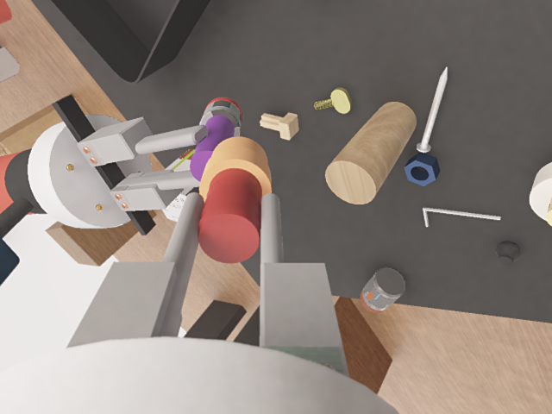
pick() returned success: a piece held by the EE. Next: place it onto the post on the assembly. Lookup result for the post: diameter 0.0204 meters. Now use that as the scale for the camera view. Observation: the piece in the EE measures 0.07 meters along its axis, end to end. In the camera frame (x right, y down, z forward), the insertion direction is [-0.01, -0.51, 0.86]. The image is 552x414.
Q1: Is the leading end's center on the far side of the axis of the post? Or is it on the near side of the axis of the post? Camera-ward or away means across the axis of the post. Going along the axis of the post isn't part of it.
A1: Near side
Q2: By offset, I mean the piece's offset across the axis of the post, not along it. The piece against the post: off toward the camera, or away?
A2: toward the camera
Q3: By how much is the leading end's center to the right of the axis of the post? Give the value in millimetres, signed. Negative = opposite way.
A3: 16
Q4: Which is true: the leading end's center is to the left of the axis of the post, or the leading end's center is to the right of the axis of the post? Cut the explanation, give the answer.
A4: Right
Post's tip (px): x=208, y=168
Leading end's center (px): x=239, y=163
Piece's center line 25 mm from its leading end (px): x=236, y=185
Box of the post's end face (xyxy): [189, 150, 227, 184]
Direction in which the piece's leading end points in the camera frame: [-0.01, -0.49, 0.87]
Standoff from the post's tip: 4 mm
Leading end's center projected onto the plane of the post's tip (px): x=239, y=160
